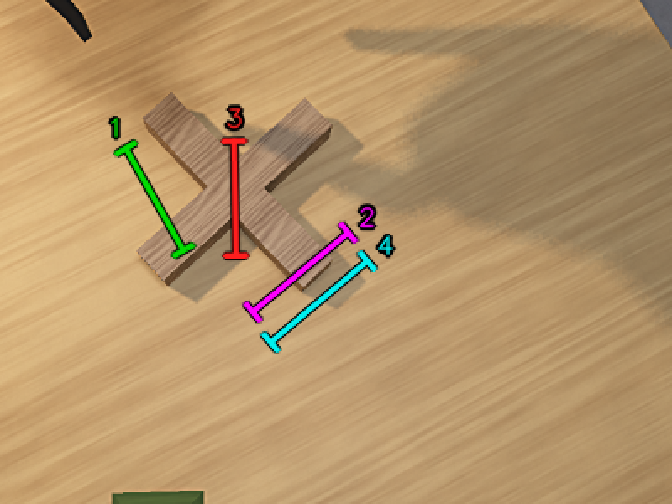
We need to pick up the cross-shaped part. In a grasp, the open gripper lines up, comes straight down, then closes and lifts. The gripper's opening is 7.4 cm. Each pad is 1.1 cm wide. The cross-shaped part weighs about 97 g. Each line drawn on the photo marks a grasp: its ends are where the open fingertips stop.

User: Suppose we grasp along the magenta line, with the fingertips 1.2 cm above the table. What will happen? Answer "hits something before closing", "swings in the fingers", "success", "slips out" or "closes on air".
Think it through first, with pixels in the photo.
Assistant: Open fingertips: (252, 312) and (348, 232)
Way in: clear.
The fingers overlap it by 1.5 cm from their tips.
Width at the pads: 2.2 cm
Once gripped, the pads press on it head-on.
Weight: about 97 g
Center of mass: (236, 192), 6.2 cm horizontally from the middle of where it's gripped
The pads can hold that.
Answer: success
